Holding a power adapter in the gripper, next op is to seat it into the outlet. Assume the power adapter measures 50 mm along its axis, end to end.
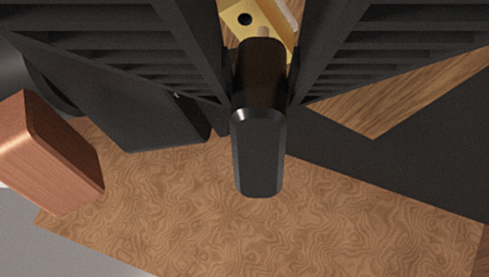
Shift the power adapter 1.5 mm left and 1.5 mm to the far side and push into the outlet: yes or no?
No. Tilt the power adapter's back end 3 degrees to the far side, pivoting on its leading end. Roll it 32 degrees counterclockwise, as seen from its back end. Then make that move, and guide it straight in.
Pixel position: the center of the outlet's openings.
(259, 38)
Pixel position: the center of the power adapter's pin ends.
(263, 53)
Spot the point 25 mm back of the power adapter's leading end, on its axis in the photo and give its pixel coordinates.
(260, 102)
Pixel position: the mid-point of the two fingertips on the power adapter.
(260, 99)
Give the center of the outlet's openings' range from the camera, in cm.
16.7 cm
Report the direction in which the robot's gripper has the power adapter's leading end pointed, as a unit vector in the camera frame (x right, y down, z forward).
[0.03, -0.84, 0.55]
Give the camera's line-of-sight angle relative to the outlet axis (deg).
38
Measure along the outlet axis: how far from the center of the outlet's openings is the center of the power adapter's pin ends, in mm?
10.3 mm
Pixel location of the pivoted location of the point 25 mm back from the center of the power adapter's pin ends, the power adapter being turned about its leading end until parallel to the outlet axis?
(263, 105)
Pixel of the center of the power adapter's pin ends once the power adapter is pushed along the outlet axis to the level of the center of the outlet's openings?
(263, 35)
